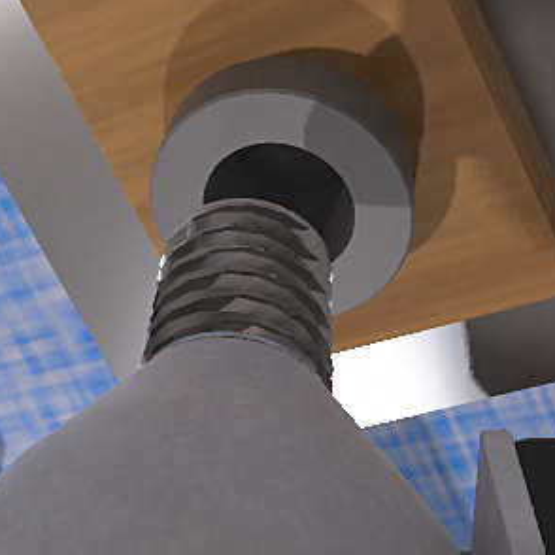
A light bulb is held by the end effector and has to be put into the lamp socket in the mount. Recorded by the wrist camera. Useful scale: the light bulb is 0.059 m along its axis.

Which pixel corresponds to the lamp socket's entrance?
(278, 210)
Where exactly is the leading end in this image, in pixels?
(247, 260)
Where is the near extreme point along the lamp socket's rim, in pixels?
(293, 145)
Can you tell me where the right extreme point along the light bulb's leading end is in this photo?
(324, 276)
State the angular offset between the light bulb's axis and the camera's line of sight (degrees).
44 deg
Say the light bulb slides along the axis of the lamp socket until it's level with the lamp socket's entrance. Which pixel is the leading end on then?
(271, 162)
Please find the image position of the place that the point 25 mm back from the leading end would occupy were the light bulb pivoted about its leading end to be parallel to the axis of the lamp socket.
(194, 478)
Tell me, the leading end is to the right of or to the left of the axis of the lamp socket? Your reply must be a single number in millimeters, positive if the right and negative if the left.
-2.0
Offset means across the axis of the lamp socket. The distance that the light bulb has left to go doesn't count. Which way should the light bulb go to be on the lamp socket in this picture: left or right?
right
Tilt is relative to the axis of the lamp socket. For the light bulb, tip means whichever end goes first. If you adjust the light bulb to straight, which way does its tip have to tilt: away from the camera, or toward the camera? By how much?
Away from the camera, 5 degrees
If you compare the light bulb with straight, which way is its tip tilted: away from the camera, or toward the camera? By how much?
Toward the camera, 5 degrees
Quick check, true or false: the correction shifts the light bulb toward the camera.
False
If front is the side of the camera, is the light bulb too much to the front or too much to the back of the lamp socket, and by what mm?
Too much to the front, 6.1 mm.
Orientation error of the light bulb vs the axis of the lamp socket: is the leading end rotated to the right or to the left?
Left
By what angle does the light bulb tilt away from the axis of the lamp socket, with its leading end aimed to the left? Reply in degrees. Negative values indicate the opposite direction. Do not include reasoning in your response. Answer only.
6
